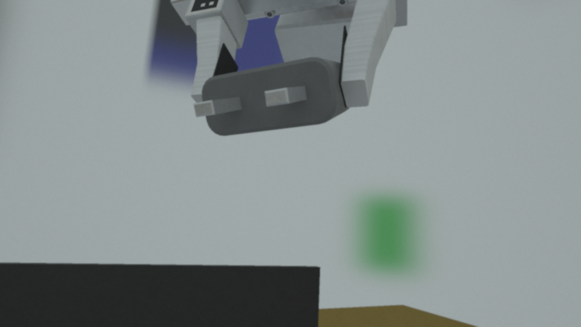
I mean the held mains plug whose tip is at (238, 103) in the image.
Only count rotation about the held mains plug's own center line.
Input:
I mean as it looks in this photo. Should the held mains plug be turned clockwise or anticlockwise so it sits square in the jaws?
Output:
Clockwise
